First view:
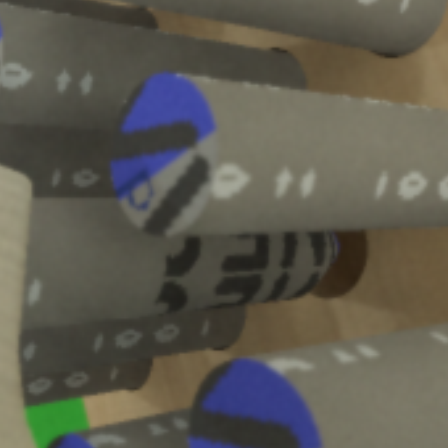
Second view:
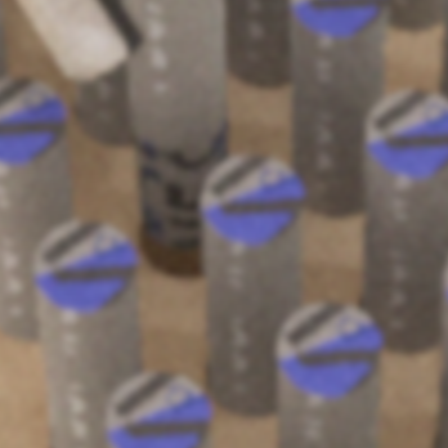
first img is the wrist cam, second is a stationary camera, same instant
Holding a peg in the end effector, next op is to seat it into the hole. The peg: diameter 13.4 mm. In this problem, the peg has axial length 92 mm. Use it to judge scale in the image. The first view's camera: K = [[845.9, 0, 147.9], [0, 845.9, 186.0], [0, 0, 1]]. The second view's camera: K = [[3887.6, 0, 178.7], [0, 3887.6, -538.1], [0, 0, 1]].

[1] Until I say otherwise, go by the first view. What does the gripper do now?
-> It's lined up and straight, so push it straight in.
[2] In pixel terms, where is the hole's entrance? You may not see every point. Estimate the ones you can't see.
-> (324, 247)
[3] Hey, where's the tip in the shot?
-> (323, 247)
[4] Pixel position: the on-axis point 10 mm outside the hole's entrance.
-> (276, 249)
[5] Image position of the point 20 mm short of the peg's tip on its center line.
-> (221, 252)
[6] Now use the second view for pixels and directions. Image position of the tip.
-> (187, 235)
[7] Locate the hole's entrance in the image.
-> (187, 236)
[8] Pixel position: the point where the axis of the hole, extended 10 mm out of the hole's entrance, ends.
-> (185, 201)
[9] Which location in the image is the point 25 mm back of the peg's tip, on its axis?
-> (181, 147)
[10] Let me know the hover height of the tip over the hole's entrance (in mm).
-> 0
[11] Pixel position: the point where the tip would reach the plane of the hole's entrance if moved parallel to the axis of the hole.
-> (187, 236)
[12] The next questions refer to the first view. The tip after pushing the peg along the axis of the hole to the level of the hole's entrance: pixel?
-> (324, 247)
